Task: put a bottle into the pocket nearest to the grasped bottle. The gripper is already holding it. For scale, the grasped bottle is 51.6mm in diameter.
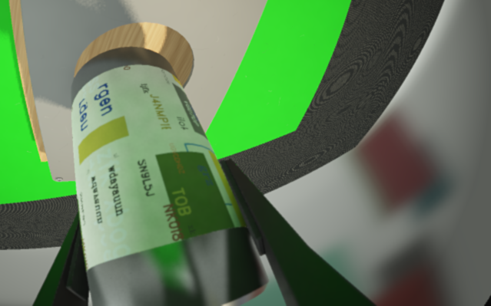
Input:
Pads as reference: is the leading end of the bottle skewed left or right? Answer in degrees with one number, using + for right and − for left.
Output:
-1
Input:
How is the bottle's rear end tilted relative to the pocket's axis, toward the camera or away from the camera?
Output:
toward
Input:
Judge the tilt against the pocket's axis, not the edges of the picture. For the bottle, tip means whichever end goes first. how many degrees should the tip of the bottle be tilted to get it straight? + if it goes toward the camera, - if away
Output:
+2°
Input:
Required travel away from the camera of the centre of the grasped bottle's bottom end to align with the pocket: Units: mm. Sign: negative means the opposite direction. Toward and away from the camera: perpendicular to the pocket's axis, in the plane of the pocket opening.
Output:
-5.1
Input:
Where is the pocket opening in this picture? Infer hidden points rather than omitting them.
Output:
(136, 76)
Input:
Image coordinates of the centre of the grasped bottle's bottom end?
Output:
(123, 88)
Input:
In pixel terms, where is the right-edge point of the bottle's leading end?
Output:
(170, 75)
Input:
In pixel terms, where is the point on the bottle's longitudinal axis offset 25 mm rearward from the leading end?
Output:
(134, 128)
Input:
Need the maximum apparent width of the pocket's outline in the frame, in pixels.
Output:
122
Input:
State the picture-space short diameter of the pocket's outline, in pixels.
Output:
90
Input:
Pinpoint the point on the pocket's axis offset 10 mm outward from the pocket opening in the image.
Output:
(140, 90)
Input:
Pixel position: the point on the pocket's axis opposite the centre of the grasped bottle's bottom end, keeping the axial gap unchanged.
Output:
(136, 77)
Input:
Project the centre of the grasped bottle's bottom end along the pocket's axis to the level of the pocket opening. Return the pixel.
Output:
(123, 87)
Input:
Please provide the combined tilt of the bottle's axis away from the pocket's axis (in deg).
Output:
2
